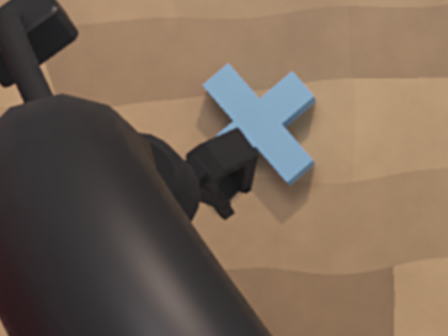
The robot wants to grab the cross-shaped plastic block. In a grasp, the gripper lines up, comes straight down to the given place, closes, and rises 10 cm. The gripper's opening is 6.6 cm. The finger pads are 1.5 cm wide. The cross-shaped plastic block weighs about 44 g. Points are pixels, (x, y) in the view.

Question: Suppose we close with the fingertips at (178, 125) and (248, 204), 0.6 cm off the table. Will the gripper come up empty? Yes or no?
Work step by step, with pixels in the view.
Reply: Way in: clear.
The fingers overlap it by 1.2 cm from their tips.
Width at the pads: 2.0 cm
Once gripped, the pads press on it head-on.
Weight: about 44 g
Center of mass: (259, 124), 3.5 cm horizontally from the middle of where it's gripped
The pads can hold that.
Answer: No
